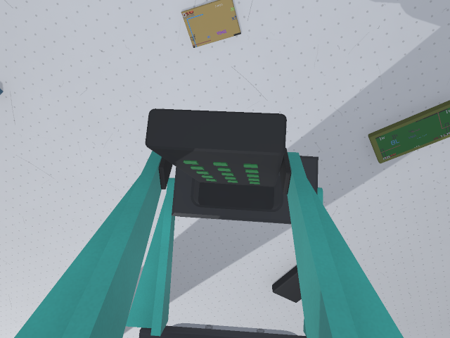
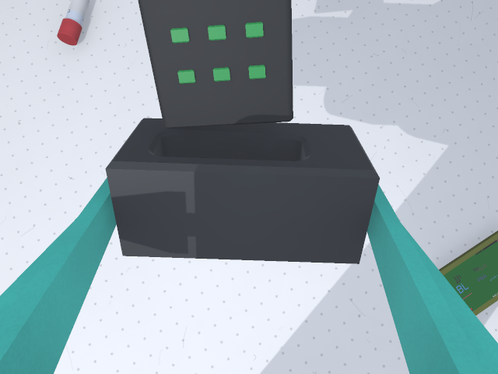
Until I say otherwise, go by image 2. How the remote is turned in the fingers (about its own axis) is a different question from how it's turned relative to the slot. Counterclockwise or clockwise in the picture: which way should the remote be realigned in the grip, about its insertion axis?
counterclockwise
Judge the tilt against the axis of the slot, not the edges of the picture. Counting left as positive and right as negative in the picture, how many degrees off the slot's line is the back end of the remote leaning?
6°
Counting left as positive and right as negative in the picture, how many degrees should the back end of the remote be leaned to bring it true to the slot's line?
-6°
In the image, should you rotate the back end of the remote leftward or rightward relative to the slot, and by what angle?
Rightward, 6°
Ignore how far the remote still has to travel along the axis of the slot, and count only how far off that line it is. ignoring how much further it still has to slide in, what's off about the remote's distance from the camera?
it's too far
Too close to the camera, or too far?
Too far.
